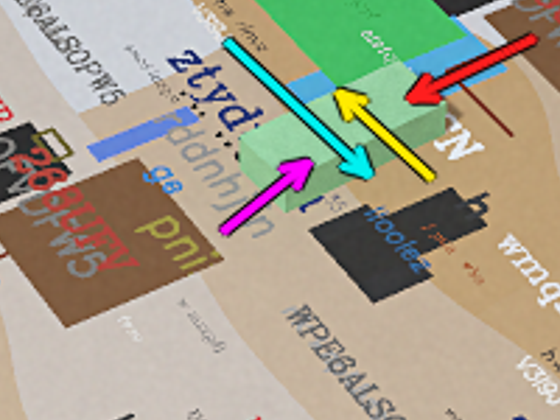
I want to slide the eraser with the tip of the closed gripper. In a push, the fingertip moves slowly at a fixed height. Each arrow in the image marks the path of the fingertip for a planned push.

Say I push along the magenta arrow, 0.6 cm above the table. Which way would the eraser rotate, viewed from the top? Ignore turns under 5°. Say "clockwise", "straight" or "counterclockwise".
straight
